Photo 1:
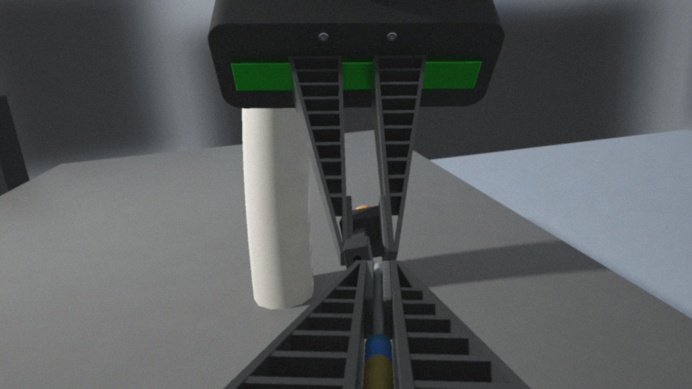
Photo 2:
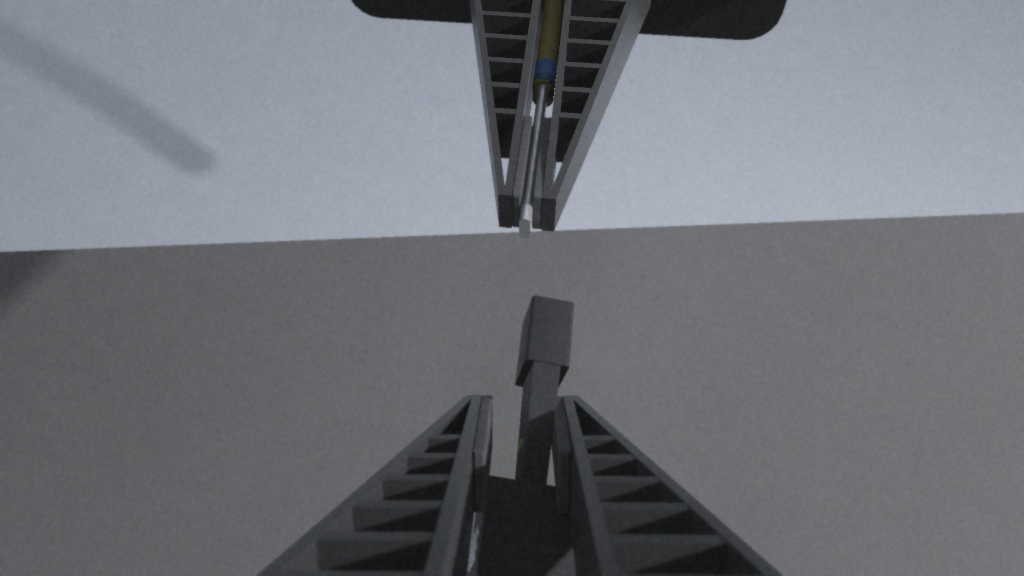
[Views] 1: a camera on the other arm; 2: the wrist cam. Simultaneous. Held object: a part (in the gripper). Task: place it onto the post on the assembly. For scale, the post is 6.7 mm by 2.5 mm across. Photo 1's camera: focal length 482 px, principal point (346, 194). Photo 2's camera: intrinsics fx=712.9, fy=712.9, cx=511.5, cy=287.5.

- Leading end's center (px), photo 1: (358, 265)
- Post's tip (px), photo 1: (378, 273)
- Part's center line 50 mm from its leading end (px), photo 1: (363, 233)
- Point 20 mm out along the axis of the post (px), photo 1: (378, 252)
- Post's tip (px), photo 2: (524, 228)
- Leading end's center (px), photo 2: (547, 313)
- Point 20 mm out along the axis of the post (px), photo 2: (515, 301)
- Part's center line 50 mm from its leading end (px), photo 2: (522, 555)
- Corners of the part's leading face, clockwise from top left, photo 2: (533, 293), (575, 301), (561, 331), (522, 323)
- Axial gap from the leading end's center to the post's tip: 19.3 mm
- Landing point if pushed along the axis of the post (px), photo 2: (554, 244)
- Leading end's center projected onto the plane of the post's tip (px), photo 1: (356, 286)
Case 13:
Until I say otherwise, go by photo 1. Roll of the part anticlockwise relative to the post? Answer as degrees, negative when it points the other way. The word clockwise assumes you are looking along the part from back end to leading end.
-10
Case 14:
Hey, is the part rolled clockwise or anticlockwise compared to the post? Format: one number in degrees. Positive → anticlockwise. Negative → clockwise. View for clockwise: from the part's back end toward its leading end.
-10
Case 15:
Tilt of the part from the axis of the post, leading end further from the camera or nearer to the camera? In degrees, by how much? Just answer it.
Nearer, 4°
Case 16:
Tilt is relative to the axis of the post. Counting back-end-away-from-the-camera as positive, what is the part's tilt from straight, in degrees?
4 degrees
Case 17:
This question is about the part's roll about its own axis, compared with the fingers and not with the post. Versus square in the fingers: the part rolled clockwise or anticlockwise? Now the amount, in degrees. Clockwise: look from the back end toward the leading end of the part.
Clockwise, 10°
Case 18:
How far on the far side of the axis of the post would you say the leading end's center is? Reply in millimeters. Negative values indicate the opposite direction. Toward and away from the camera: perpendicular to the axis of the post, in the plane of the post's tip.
4.9
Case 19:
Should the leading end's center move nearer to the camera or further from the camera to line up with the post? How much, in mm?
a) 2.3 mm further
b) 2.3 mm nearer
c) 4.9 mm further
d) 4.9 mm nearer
d
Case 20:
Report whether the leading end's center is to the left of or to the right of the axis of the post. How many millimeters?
Left, 6.6 mm
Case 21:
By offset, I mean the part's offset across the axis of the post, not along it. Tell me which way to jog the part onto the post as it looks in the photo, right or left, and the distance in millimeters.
Right, 6.6 millimeters
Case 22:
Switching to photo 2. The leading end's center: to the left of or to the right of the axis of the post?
Right
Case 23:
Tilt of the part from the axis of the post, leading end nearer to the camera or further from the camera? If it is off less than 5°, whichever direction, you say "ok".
ok
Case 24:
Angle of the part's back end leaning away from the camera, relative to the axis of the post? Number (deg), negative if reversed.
4
